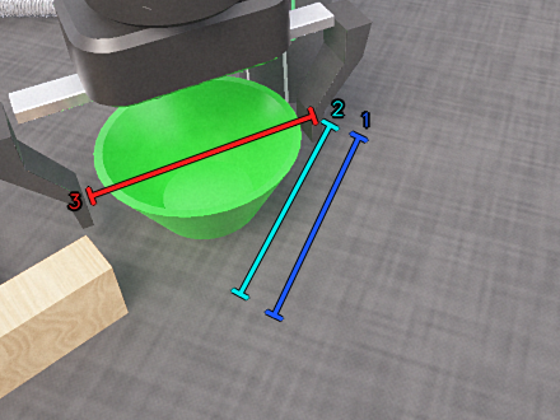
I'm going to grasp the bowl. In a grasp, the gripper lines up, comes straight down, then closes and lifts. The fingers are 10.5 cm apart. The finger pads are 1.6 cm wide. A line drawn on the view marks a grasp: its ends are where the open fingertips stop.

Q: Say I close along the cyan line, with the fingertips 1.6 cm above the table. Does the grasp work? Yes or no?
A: No
